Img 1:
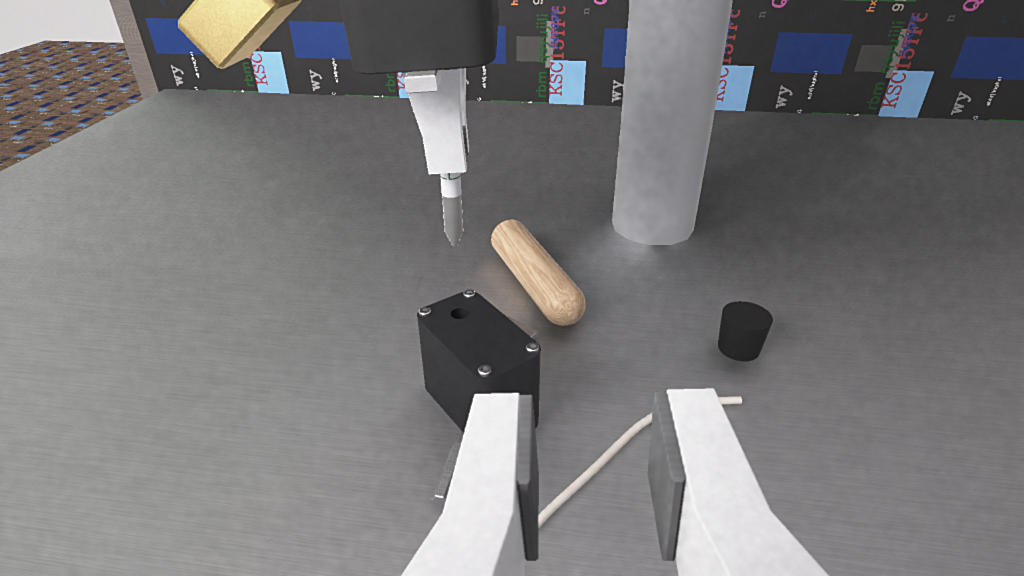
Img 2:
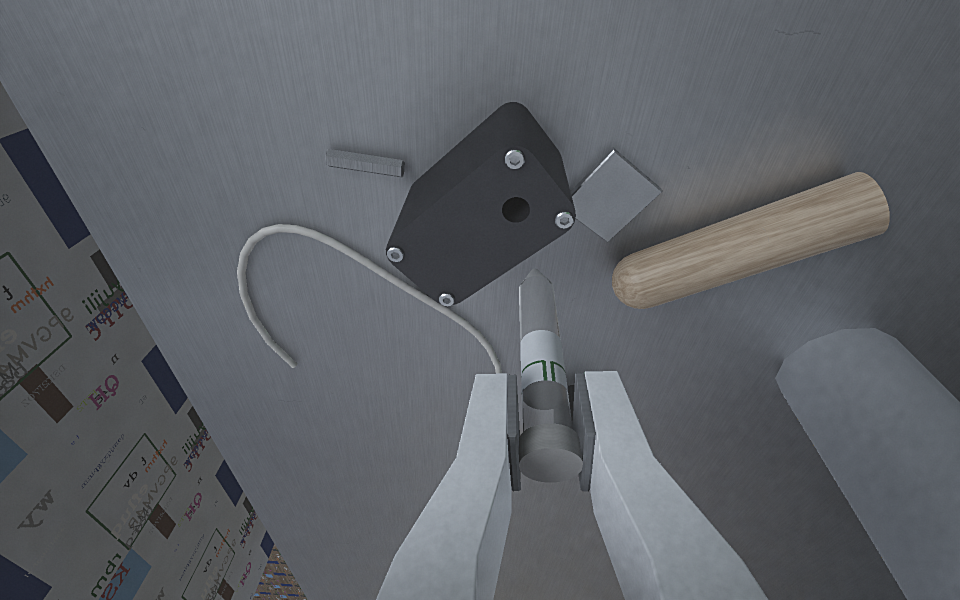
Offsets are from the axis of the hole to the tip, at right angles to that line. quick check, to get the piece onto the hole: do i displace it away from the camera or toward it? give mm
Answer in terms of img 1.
toward the camera, 5.0 mm
